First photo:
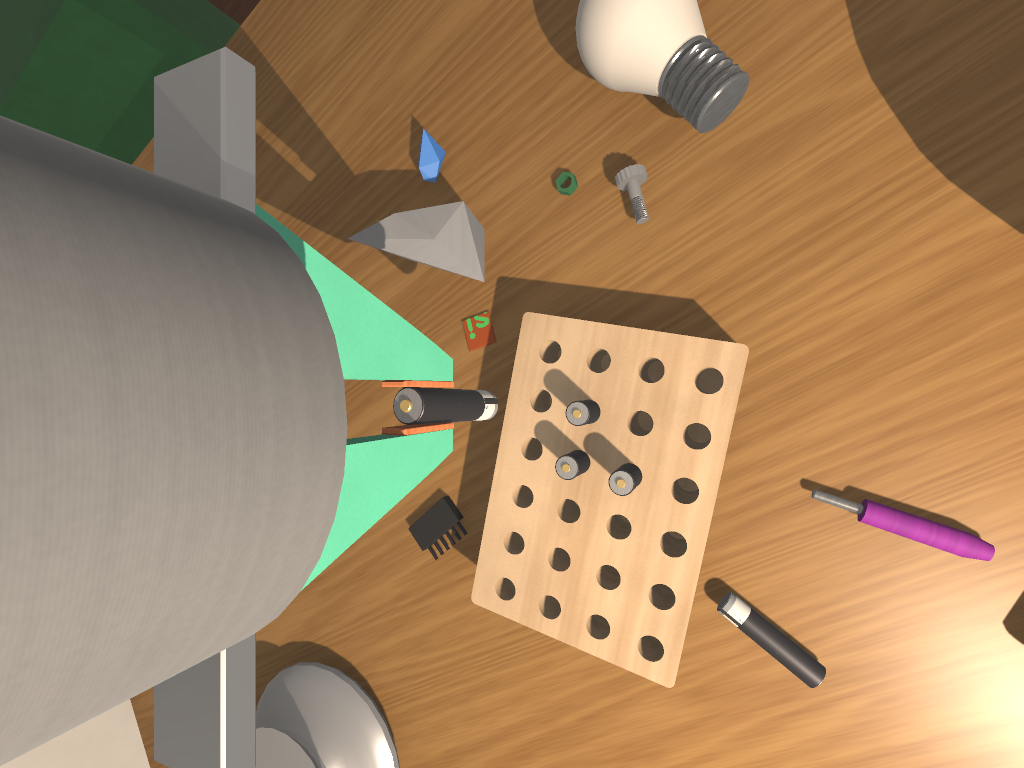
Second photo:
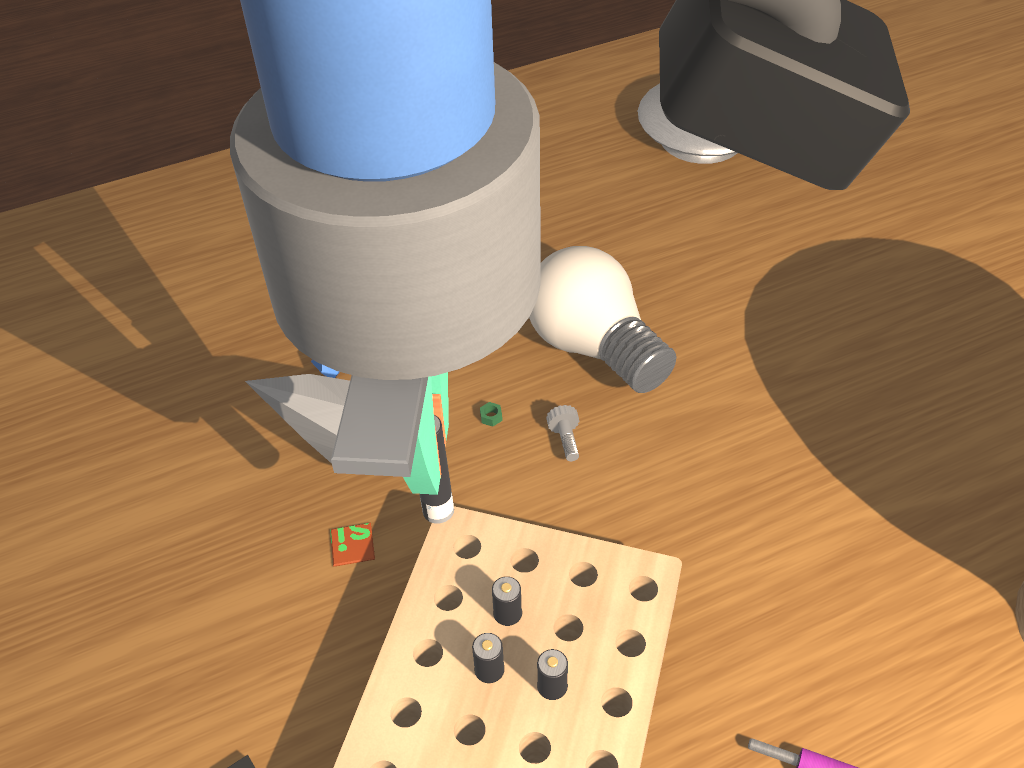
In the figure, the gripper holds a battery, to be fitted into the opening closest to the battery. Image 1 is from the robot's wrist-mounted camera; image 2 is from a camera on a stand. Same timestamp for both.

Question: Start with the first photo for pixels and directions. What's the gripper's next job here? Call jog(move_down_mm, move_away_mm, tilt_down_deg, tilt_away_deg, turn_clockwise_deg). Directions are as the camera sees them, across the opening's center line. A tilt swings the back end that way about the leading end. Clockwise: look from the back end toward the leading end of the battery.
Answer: jog(-0.2, 0.8, 2, -1, 0)
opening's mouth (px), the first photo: (540, 400)
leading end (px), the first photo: (485, 405)
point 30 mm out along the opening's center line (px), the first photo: (514, 402)
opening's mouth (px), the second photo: (448, 597)
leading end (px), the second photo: (438, 511)
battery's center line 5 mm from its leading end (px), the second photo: (437, 502)
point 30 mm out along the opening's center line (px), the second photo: (442, 555)
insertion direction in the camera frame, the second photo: [0.02, 0.66, 0.75]
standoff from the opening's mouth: 58 mm
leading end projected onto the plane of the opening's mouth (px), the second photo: (450, 598)
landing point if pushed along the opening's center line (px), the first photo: (542, 401)

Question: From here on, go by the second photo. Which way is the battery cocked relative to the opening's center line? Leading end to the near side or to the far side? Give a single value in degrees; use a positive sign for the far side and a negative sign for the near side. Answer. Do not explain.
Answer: -2
